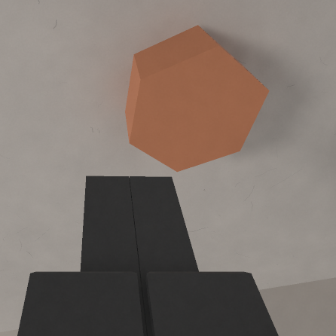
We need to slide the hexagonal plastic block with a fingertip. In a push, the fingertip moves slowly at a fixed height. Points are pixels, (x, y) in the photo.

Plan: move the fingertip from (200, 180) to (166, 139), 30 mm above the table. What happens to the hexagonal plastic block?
It slides, and turns clockwise by about 30° (seen from above).
